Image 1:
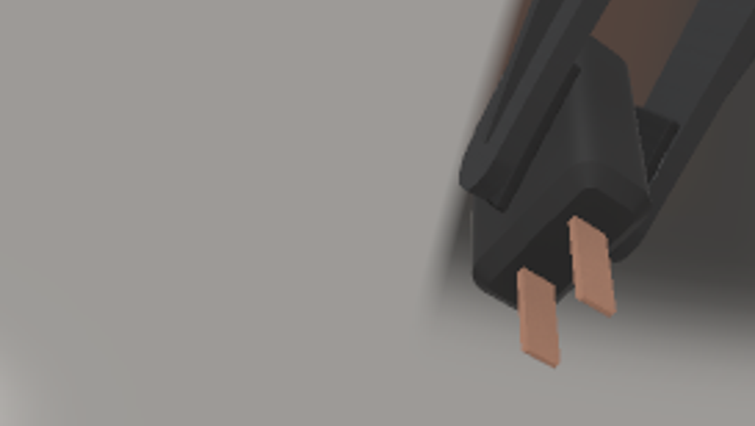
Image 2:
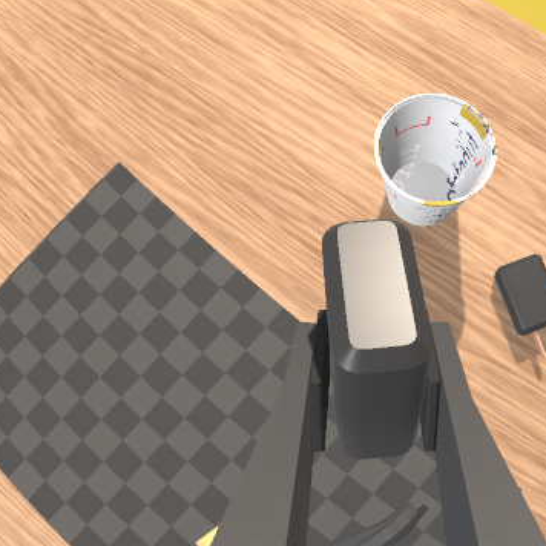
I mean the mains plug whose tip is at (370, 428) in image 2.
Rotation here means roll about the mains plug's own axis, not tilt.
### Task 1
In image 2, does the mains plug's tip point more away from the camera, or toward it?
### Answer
Away
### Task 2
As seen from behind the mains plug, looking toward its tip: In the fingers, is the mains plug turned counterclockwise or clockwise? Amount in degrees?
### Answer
Counterclockwise, 6.3 deg
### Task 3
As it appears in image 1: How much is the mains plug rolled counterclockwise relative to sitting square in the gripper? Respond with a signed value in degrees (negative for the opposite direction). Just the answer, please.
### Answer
-6.3
